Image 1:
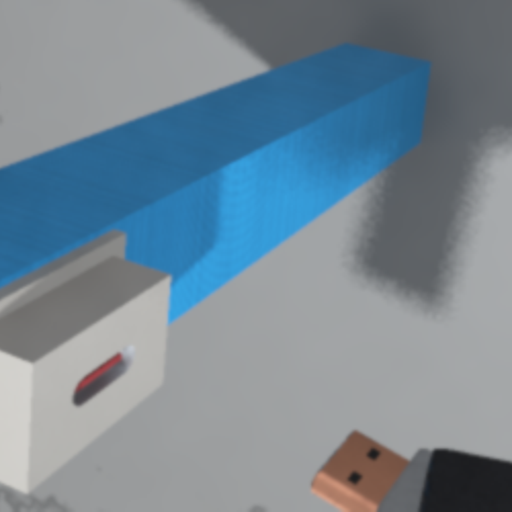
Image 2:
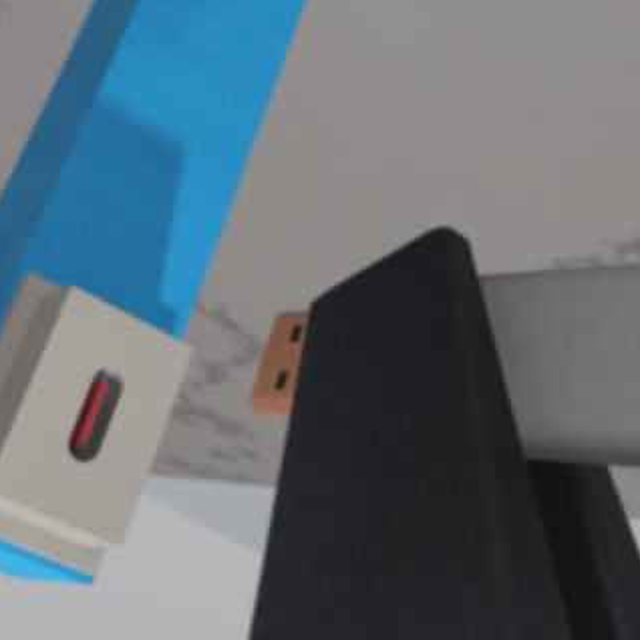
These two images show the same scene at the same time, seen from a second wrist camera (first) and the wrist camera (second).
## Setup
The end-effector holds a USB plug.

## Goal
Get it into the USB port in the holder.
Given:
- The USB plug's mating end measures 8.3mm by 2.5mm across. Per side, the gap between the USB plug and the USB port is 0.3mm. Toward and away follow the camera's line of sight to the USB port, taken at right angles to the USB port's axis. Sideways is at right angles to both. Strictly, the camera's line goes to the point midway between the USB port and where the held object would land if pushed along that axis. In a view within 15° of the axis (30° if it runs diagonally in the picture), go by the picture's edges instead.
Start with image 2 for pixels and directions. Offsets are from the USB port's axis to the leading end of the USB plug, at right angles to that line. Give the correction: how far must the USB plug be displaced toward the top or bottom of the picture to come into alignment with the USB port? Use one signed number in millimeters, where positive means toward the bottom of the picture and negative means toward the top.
+1.2 mm

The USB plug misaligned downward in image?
No

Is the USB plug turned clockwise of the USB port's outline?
No.

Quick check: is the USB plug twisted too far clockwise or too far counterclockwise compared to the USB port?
counterclockwise

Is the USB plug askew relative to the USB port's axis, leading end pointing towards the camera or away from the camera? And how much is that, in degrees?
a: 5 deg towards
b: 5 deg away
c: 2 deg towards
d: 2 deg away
a

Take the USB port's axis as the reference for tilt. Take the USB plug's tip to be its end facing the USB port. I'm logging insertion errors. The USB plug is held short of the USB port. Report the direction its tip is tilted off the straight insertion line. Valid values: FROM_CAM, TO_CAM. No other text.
TO_CAM

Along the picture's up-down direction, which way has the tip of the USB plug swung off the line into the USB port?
Upward

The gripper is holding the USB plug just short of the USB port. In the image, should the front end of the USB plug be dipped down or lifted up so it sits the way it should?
down

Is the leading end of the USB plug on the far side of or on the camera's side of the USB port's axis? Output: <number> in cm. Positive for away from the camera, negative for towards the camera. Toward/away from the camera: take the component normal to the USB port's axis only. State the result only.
0.35

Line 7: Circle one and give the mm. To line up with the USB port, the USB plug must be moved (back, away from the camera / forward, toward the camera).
Forward, toward the camera, 3.5 mm
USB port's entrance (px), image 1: [105, 374]
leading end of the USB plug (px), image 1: [333, 459]
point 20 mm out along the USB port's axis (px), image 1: [273, 439]
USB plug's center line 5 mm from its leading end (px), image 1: [376, 484]
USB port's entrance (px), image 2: [96, 414]
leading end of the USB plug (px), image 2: [273, 363]
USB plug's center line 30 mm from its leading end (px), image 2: [604, 363]
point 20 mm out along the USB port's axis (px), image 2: [202, 393]
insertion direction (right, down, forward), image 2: [-0.55, 0.25, 0.79]
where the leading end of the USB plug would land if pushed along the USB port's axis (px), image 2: [128, 393]
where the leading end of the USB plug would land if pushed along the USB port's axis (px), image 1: [124, 379]
